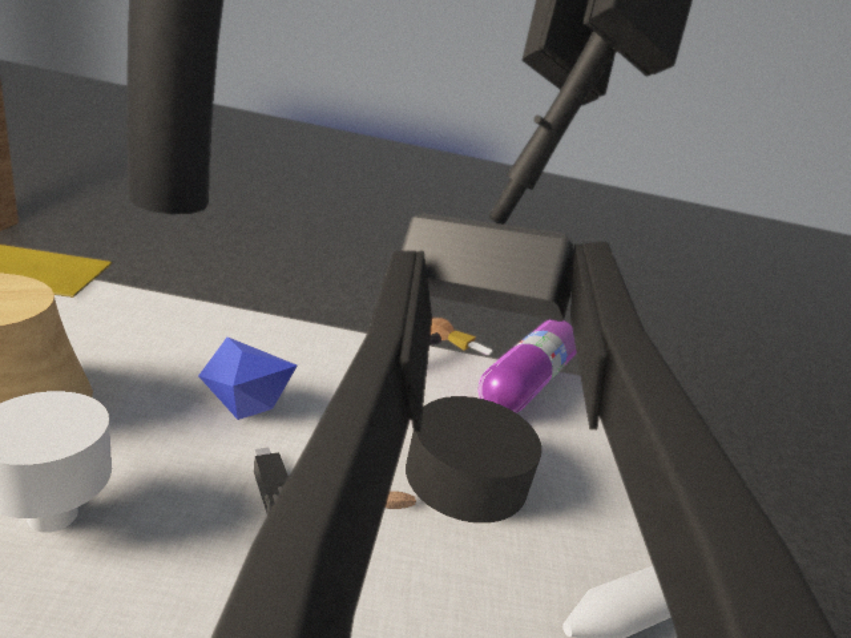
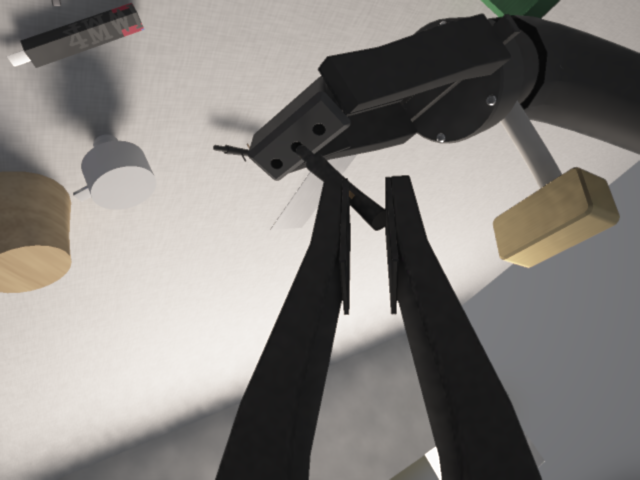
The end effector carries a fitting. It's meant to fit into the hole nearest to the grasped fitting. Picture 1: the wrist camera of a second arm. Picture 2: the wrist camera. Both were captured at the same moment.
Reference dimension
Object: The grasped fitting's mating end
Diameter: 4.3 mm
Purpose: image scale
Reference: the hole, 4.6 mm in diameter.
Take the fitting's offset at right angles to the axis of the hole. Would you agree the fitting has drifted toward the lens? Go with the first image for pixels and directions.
Yes
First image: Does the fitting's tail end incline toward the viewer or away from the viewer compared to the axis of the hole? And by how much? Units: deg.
Toward, 29.9 deg
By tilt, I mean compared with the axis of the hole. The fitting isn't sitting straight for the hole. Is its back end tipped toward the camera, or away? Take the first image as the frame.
Toward
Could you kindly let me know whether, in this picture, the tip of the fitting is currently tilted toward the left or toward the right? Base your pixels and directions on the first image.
The tip is tilted toward the left.
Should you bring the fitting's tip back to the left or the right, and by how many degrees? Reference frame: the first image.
The right, 15.5°
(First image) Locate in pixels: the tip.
[495, 221]
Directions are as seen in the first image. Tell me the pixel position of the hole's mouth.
[489, 230]
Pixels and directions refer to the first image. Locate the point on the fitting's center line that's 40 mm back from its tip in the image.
[595, 58]
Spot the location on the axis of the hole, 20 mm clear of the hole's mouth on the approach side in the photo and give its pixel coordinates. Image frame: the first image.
[511, 154]
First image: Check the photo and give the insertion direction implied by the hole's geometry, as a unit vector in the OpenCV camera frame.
[-0.28, 0.94, -0.17]
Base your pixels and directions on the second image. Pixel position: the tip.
[300, 149]
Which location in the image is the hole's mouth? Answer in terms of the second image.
[297, 147]
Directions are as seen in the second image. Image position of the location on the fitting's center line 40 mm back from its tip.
[364, 206]
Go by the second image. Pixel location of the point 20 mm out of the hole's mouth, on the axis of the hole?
[292, 177]
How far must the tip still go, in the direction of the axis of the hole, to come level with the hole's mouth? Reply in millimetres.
2 mm
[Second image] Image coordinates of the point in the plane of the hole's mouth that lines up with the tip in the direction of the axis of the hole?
[300, 146]
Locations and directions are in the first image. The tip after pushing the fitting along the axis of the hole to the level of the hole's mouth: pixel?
[493, 229]
